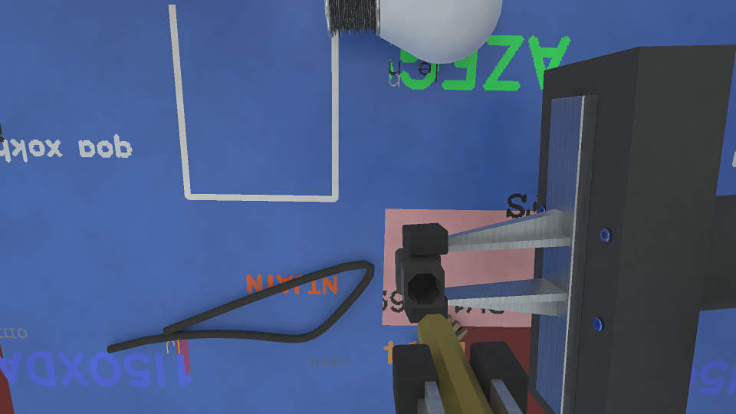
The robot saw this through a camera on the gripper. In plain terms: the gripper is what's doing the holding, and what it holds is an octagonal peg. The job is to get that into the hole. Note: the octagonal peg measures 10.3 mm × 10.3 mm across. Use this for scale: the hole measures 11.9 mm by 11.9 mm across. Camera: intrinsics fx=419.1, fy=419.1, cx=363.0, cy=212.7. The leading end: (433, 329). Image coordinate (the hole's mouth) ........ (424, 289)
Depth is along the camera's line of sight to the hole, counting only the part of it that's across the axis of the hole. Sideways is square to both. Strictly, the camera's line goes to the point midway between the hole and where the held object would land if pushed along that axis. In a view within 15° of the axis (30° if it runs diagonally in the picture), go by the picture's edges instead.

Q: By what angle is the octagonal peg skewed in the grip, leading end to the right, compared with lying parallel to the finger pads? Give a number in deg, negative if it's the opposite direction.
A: -1

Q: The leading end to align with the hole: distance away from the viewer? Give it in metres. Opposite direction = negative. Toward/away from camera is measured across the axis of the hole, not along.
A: -0.0053

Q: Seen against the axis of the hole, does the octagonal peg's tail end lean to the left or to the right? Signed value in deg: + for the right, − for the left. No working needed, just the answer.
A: +1
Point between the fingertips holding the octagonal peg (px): (449, 366)
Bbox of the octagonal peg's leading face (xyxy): [417, 313, 450, 344]
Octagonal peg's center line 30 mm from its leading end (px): (455, 387)
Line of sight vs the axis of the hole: 24 degrees
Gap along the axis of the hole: 0.0194 m
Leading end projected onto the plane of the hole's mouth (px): (424, 303)
